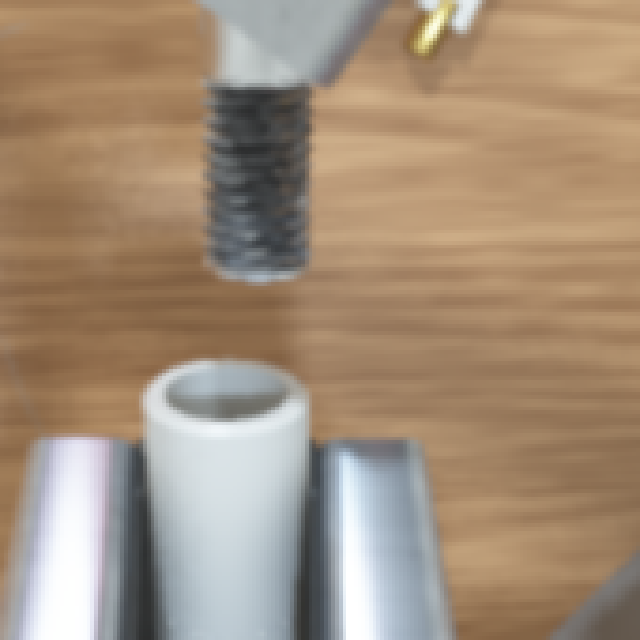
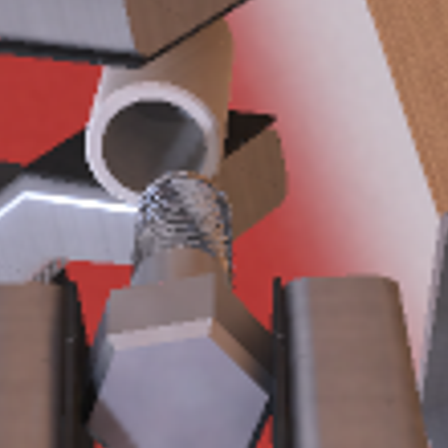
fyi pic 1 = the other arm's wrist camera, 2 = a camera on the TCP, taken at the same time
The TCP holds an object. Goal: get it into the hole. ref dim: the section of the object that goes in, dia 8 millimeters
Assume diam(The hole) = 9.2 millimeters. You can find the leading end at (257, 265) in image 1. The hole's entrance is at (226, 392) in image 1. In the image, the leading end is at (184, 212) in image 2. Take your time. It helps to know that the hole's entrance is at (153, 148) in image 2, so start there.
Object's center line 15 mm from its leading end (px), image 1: (257, 54)
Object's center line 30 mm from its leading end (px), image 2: (178, 407)
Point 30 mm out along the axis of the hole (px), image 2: (120, 319)
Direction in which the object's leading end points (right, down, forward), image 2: [-0.02, -0.50, 0.87]
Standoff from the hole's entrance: 8.8 mm
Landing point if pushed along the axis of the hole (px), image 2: (190, 167)
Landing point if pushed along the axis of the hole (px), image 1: (258, 376)
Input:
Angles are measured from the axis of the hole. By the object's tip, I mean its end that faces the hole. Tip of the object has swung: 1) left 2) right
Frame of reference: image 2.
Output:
1
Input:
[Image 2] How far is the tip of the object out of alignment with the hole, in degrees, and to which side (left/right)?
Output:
3 degrees, left
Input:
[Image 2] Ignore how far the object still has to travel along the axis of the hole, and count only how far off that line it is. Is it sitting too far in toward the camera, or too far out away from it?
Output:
Too far out away from it
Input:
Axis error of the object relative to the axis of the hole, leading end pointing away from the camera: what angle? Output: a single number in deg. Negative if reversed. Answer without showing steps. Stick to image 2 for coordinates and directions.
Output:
1
